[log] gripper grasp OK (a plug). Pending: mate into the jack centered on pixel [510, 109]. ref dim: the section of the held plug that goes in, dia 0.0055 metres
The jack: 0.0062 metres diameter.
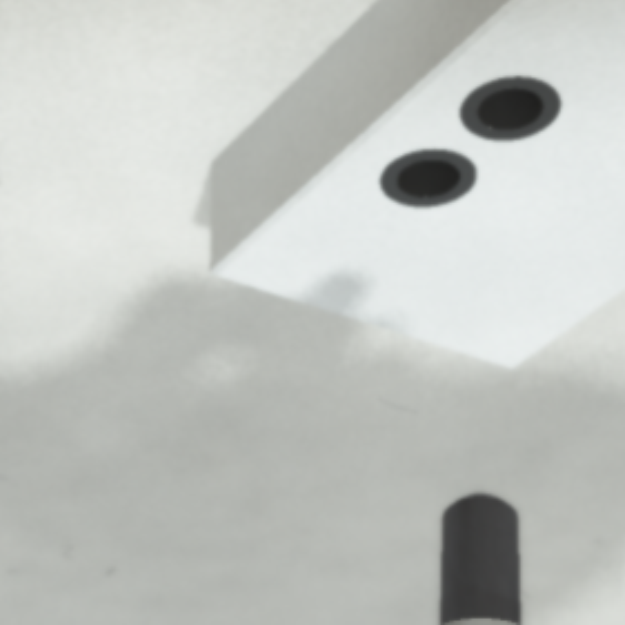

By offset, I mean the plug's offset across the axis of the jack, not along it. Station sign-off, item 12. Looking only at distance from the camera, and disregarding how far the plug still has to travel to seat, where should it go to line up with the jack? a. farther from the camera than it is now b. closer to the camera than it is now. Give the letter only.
a

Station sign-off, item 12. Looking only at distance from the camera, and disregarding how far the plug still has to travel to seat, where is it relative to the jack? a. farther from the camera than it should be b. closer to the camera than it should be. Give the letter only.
b

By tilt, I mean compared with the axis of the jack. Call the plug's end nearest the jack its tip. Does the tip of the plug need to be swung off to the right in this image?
No.

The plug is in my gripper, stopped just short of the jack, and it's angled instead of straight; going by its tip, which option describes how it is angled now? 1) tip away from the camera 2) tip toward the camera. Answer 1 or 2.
1

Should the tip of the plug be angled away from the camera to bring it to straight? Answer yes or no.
no

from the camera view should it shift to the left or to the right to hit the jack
to the right
